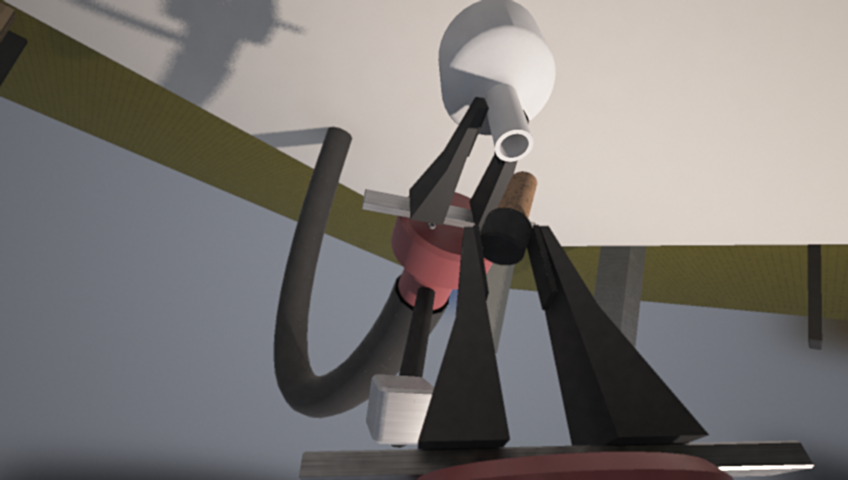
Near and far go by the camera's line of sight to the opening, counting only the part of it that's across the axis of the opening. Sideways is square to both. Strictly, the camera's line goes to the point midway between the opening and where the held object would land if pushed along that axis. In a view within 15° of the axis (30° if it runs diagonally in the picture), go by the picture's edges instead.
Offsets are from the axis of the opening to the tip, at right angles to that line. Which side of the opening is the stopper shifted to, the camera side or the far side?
The far side, 2.4 mm.
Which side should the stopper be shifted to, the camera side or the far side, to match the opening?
The camera side, 2.4 mm.
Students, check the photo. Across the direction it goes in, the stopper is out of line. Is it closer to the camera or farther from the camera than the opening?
Farther
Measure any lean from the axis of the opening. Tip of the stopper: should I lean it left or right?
Left.
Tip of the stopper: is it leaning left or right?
Right.
